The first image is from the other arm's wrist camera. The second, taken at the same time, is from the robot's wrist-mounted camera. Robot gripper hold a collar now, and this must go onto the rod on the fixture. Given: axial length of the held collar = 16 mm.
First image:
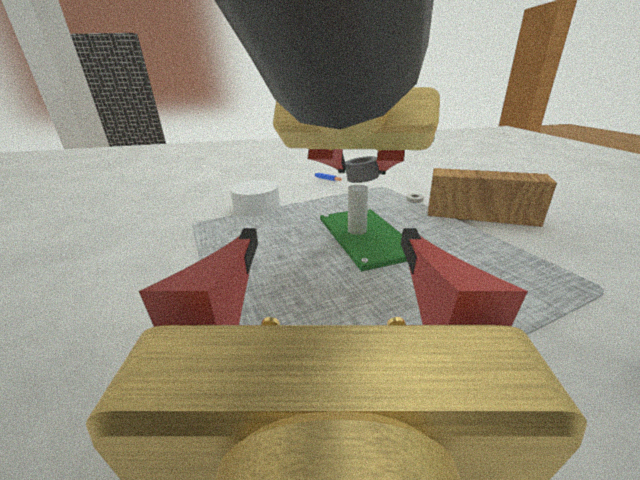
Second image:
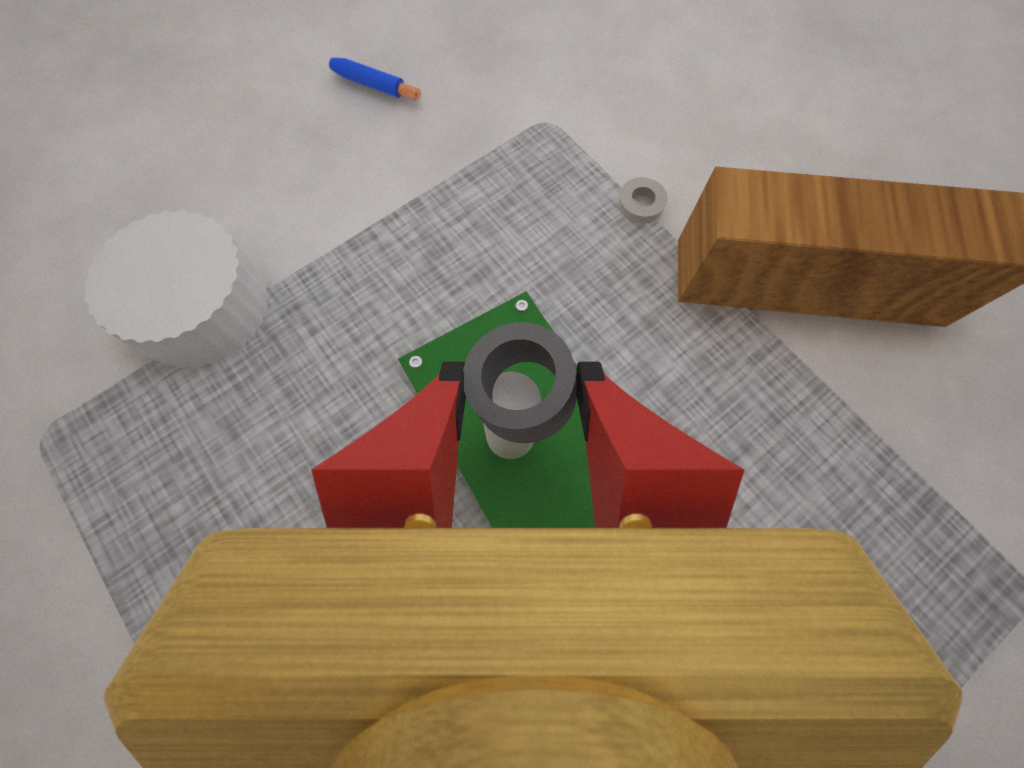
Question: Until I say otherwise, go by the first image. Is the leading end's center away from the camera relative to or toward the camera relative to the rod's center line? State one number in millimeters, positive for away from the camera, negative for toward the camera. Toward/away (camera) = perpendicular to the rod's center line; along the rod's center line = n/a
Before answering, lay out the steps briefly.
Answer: The first image: leading end at (363, 178), rod at (358, 187)
The second image: leading end at (525, 393), rod at (510, 400)
Let g be the gap along the axis, d the offset away from the first image's camera, and s the offset to the right in the first image
s ≈ 4.3 mm
In the first image it looks 8.5 mm out along the axis: 0.95 g + 0.31 d = 8.5
In the second image it looks 1.9 mm out along the axis: 0.3 g + 0.95 d + 0.09 s = 1.9
Solving: g = 9.4 mm, d = -1.4 mm
Answer: -1.4
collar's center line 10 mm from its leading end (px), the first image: (361, 167)
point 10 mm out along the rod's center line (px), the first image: (358, 176)
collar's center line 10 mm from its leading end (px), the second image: (521, 381)
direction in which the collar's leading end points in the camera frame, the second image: [0.15, 0.33, 0.93]
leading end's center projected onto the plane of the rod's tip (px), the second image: (524, 403)
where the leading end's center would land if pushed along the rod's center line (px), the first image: (362, 188)

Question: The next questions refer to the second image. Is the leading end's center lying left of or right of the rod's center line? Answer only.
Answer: right

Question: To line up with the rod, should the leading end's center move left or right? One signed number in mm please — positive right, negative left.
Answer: -4.4
